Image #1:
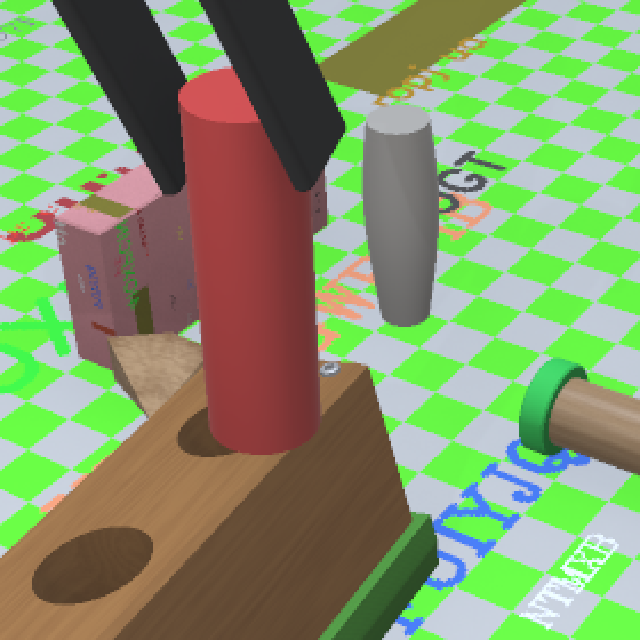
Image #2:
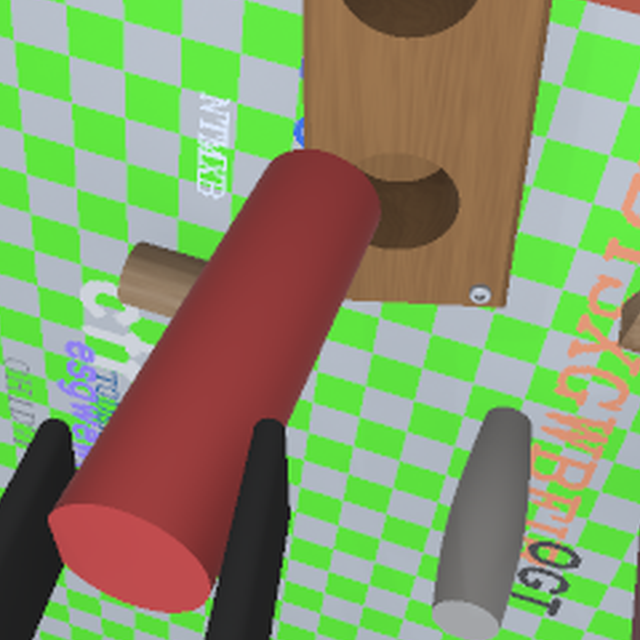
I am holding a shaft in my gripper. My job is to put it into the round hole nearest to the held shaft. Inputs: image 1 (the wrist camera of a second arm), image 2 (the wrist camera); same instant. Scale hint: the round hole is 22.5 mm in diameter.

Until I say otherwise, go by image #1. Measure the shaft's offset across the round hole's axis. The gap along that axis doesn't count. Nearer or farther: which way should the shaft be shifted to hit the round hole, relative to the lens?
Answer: Farther
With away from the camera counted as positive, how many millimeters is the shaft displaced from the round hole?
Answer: -12.0 mm
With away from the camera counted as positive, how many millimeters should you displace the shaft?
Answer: 12.0 mm
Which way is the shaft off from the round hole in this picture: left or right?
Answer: right
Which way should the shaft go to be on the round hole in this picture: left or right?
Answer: left
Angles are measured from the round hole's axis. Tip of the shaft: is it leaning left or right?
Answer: Left.
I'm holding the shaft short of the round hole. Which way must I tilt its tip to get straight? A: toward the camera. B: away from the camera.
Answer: A
